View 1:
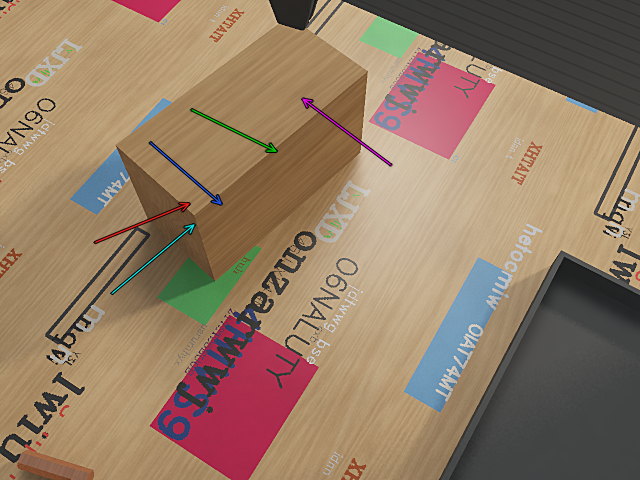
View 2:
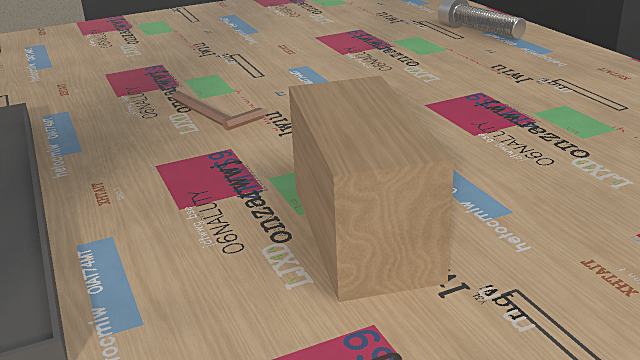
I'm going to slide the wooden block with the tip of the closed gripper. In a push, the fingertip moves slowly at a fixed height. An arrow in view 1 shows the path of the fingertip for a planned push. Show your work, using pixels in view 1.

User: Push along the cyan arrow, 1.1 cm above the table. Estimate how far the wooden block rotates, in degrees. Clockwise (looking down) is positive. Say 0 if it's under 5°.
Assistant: Center of mass: (251, 149)
Path: (112, 293) to (193, 225)
The line of the push goes through the center of mass.
That leaves almost no lever to turn it.
Answer: 0
